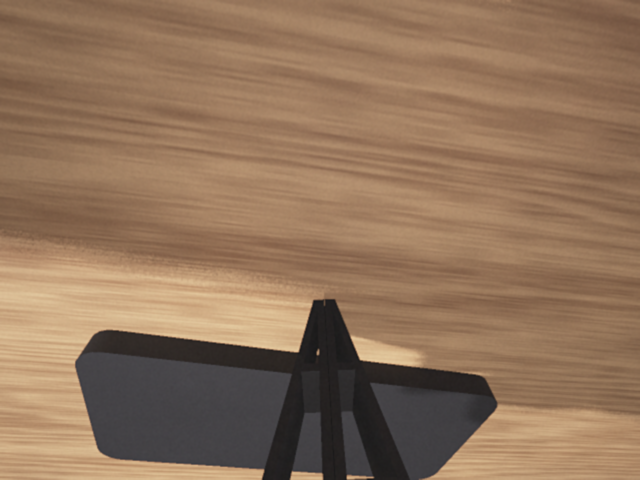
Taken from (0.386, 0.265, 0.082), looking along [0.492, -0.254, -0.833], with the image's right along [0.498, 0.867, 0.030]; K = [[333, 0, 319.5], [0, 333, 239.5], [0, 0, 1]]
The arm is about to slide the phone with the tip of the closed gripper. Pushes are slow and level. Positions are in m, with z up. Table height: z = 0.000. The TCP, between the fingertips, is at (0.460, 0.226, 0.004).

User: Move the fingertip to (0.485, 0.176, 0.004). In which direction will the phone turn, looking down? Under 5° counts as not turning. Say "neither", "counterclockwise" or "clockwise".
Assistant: counterclockwise

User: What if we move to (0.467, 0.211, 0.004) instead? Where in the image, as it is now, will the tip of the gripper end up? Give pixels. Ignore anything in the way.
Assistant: (295, 345)

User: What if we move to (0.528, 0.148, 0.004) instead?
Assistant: (254, 459)
